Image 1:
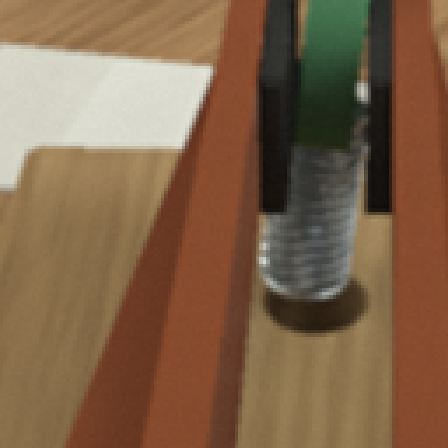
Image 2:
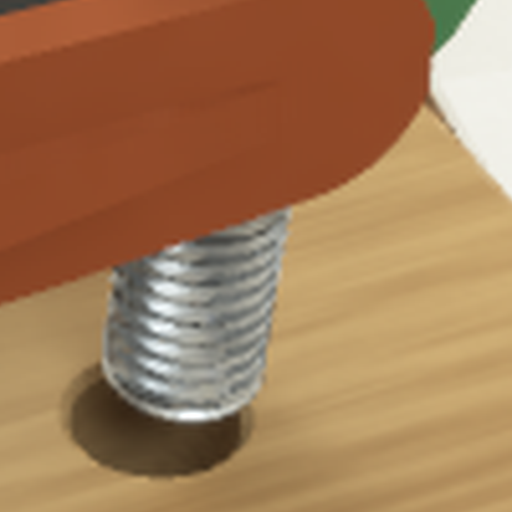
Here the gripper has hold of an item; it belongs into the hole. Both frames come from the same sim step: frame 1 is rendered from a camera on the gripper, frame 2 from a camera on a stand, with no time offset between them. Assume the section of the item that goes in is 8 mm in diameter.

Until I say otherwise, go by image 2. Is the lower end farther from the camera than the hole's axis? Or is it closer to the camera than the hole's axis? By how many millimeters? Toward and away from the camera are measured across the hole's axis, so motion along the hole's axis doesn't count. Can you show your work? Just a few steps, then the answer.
Image 2: lower end at (181,368), hole at (156,414)
Image 1: lower end at (304,274), hole at (315,301)
Let g be the gap along the axis, d the offset away from image 2's camera, and s the offset to the right in image 2
s ≈ 1.1 mm
In image 2 it looks 2.3 mm out along the axis: 0.77 g + 0.64 d = 2.3
In image 1 it looks -1.0 mm across the axis (right is positive): -0.83 d + 0.55 s = -1.0
Solving: g = 1.4 mm, d = 1.9 mm
Final answer: 1.9 mm farther
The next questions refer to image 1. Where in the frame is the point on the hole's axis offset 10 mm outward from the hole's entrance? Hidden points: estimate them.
(315,202)
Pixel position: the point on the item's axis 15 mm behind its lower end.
(321,125)
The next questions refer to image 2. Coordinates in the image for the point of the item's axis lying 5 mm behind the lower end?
(193,292)
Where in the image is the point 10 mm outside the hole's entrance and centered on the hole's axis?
(166,248)
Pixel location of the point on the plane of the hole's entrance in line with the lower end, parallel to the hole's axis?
(180,390)
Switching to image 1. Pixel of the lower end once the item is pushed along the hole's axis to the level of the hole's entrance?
(304,287)
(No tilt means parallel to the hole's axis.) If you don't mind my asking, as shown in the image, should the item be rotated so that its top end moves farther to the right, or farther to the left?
Its top end should move 6° farther to the left.
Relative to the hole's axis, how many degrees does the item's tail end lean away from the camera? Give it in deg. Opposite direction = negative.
0
